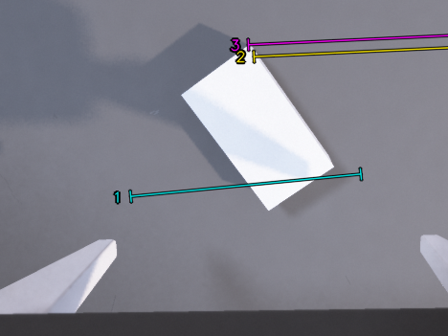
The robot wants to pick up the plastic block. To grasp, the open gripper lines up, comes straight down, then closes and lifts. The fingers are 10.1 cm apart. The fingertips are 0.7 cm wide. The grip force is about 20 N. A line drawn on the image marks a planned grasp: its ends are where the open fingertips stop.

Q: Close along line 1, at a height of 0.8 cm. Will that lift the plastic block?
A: No.
